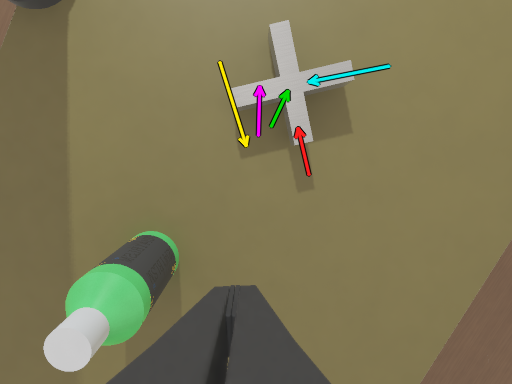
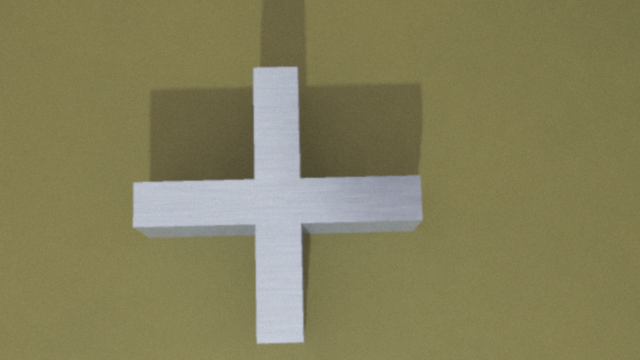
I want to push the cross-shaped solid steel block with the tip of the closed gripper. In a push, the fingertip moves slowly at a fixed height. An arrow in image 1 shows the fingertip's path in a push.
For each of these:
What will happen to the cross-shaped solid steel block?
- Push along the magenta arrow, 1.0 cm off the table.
It slides, and turns clockwise by about 25° (seen from above).
